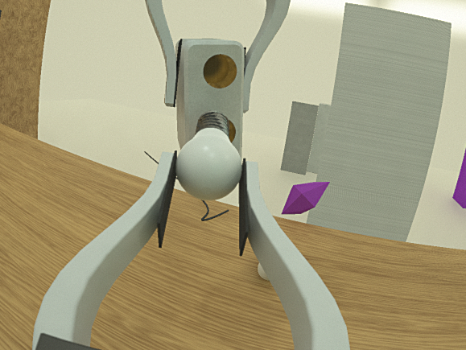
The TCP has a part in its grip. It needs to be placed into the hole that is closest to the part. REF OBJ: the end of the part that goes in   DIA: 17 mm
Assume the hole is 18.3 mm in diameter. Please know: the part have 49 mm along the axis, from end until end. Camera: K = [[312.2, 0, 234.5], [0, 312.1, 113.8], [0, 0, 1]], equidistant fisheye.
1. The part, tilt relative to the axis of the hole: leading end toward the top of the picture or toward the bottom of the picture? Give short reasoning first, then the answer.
Leading end at (213, 123)
30 mm back along its center line: (209, 160)
If it were straight, that would be at (227, 143)
The difference has a component of 17.1 px toward the bottom of the picture
At about 2.13 px/mm, that's 17.1 / 2.13 = 8.0 mm
Its rear end leans asin(8.0 / 30) = 15° that way, so its leading end points toward the top of the picture
So: up
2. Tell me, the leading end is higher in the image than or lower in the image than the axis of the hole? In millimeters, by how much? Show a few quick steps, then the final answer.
Leading end at (213, 123), hole at (219, 133)
Gap along the axis ≈ 7.1 mm
Pushed straight in, it lands at (211, 119)
Its miss has a component of 14.3 px toward the top of the picture
Scale that way ≈ 1.75 px/mm
Offset = 14.3 / 1.75 = 8.2 mm
So: higher, 8.2 mm
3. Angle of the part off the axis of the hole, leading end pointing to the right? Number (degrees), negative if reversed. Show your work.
Leading end at (213, 123)
30 mm back along its center line: (209, 160)
If it were straight, that would be at (227, 143)
The difference has a component of 17.3 px to the left
At about 2.27 px/mm, that's 17.3 / 2.27 = 7.6 mm
Its rear end leans asin(7.6 / 30) = 15° that way, so its leading end points to the right
So: 15
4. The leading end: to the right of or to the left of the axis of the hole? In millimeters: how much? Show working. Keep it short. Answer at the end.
Leading end at (213, 123), hole at (219, 133)
Gap along the axis ≈ 7.1 mm
Pushed straight in, it lands at (211, 119)
Its miss has a component of 8.5 px to the left
Scale that way ≈ 1.8 px/mm
Offset = 8.5 / 1.8 = 4.7 mm
So: left, 4.7 mm
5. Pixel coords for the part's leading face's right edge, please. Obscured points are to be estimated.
(228, 124)
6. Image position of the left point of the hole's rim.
(203, 134)
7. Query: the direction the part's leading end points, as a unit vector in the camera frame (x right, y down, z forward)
[0.00, -0.51, 0.86]
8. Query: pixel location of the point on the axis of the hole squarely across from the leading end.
(222, 137)
